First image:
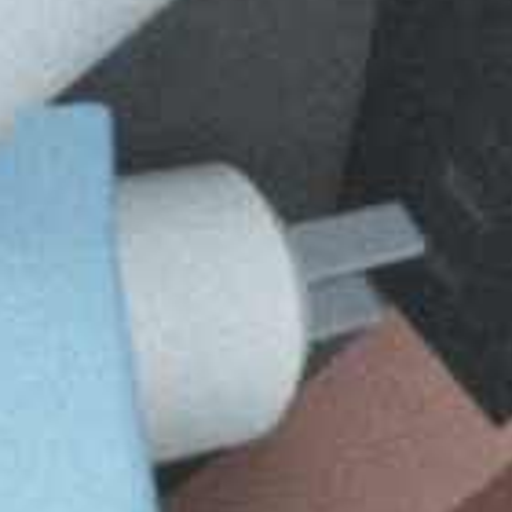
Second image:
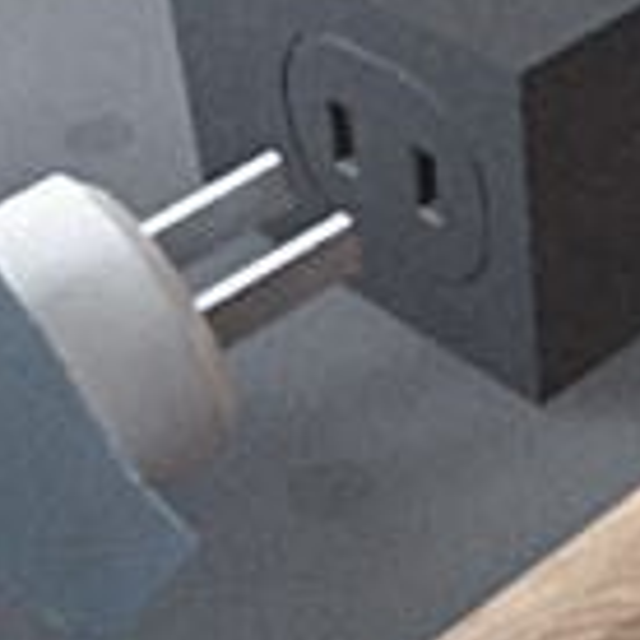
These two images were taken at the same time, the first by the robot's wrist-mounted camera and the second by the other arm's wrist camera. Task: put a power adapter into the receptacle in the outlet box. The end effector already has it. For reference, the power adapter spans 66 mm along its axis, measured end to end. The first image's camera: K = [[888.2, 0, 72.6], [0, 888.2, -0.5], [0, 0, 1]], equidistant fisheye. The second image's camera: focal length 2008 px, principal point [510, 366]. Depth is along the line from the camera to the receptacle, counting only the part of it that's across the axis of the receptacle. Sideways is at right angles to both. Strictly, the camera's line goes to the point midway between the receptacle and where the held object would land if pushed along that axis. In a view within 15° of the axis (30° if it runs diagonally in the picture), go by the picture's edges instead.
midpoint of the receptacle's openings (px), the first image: [454, 230]
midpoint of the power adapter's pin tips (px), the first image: [391, 263]
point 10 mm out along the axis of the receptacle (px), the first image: [390, 263]
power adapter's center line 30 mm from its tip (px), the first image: [148, 319]
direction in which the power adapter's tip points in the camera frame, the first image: [0.96, -0.07, 0.28]
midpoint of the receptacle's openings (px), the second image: [383, 160]
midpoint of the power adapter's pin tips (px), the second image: [319, 208]
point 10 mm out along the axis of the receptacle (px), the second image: [307, 204]
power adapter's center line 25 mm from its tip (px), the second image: [101, 335]
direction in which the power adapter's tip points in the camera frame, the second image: [0.79, -0.51, 0.34]
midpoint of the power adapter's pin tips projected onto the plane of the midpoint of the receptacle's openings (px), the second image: [389, 167]
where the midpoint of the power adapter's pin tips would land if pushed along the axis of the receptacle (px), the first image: [450, 232]
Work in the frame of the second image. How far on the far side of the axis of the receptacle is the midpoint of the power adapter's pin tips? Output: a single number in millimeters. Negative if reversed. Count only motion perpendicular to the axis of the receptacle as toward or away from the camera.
0
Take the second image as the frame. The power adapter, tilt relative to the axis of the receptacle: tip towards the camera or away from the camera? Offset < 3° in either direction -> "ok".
towards
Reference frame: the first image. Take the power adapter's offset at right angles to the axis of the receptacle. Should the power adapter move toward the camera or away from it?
toward
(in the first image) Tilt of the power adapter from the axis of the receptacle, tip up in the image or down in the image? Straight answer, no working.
down
